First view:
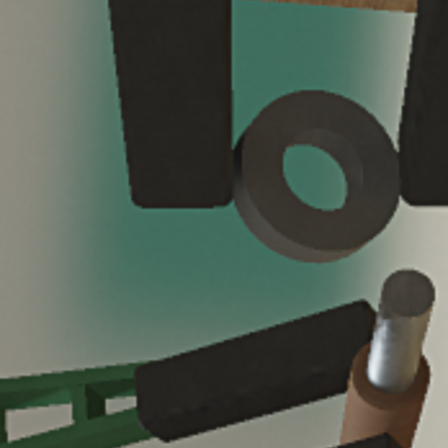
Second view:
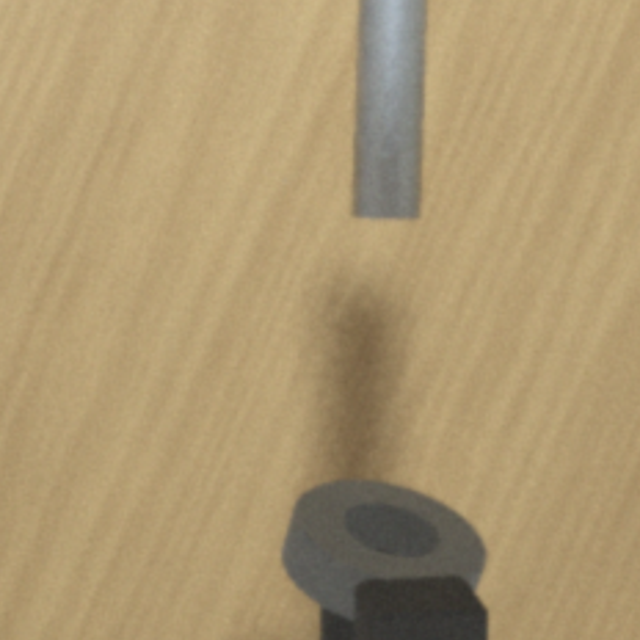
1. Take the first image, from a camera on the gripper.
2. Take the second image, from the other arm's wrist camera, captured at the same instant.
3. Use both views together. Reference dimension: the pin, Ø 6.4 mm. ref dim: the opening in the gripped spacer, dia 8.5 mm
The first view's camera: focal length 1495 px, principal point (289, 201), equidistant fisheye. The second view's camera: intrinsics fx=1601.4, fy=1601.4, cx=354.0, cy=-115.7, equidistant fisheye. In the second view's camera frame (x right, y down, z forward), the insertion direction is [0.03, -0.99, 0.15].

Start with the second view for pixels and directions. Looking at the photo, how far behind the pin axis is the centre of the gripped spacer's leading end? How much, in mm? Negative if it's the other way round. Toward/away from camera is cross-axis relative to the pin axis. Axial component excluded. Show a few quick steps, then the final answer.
The second view: leading end at (391, 529), pin at (385, 217)
The first view: leading end at (307, 184), pin at (408, 292)
Let g be the gap along the axis, d the offset away from the second view's camera, and s the offset to the right in the second view
s ≈ 1.5 mm
In the second view it looks 26.9 mm out along the axis: 1.0 g - 0.06 d = 26.9
In the first view it looks -12.4 mm across the axis (right is positive): 0.92 d - 0.39 s = -12.4
Solving: g = 26.1 mm, d = -12.8 mm
So: -12.8
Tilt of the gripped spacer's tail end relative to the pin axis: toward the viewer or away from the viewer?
away
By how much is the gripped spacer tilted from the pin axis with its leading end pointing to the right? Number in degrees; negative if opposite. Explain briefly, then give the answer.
Leading end at (391, 529)
10 mm back along its center line: (362, 621)
If it were straight, that would be at (387, 638)
The difference has a component of 25.9 px to the left
At about 11.62 px/mm, that's 25.9 / 11.62 = 2.2 mm
Its tail end leans asin(2.2 / 10) = 13° that way, so its leading end points to the right
So: +13
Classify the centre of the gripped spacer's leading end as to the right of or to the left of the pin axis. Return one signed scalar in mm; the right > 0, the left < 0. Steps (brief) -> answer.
Leading end at (391, 529), pin at (385, 217)
Gap along the axis ≈ 26.2 mm
Pushed straight on, it lands at (402, 226)
Its miss has a component of 17.5 px to the right
Scale that way ≈ 11.43 px/mm
Offset = 17.5 / 11.43 = 1.5 mm
So: +1.5
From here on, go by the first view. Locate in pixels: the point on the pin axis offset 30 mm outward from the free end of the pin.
(436, 160)
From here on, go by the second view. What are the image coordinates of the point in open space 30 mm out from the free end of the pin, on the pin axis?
(374, 534)
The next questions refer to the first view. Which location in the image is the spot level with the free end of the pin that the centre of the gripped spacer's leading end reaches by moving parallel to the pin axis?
(299, 297)
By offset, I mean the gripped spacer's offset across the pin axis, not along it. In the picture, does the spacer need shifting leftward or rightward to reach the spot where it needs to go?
It needs shifting rightward.
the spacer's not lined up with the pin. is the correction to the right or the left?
to the right
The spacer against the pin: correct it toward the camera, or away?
away
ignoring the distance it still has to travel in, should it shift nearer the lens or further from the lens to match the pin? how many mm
further from the lens, 2.6 mm
